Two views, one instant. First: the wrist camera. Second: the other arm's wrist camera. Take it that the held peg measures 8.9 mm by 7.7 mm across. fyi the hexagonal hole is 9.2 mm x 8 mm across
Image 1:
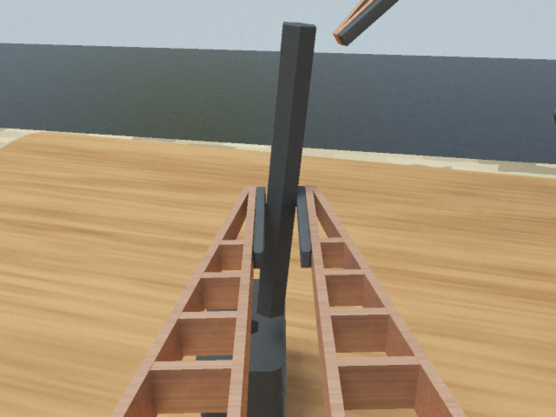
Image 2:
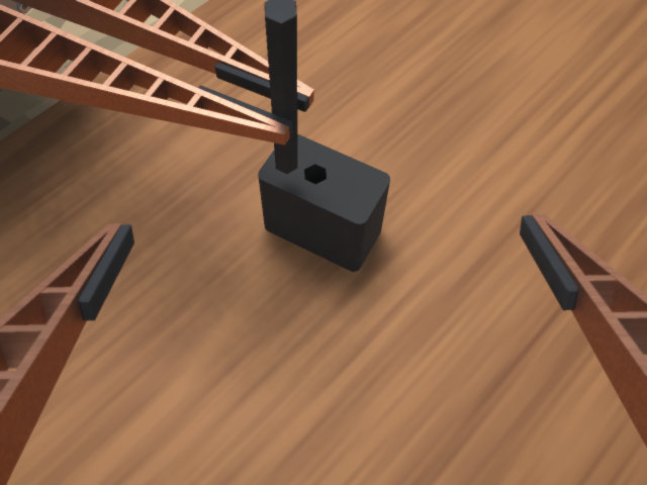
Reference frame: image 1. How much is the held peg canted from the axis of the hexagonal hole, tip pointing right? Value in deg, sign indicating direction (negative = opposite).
-7
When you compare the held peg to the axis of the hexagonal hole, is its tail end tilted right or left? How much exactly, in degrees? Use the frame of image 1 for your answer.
right, 7°
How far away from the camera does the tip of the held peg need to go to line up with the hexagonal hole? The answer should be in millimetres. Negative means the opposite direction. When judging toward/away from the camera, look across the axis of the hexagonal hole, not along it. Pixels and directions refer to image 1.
8
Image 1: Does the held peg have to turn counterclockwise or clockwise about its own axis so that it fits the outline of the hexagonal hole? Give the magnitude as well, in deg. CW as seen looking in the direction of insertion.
clockwise, 2°
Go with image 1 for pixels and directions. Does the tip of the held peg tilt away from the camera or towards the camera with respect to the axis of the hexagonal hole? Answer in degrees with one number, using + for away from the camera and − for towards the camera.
-4
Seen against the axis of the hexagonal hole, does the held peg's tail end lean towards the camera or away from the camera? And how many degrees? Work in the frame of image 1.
away, 4°
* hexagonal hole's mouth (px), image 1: (245, 326)
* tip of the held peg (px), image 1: (269, 310)
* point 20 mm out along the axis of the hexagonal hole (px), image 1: (242, 272)
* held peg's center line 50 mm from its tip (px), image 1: (287, 141)
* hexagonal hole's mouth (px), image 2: (315, 174)
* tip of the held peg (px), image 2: (286, 163)
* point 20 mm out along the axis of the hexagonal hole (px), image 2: (315, 140)
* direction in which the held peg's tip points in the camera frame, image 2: [-0.03, 0.36, 0.93]
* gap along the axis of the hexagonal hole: 12 mm
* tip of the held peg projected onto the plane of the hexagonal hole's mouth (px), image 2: (287, 182)
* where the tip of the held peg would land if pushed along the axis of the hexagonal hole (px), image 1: (271, 342)
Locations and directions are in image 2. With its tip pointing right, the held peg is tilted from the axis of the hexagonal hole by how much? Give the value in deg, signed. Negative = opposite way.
-1
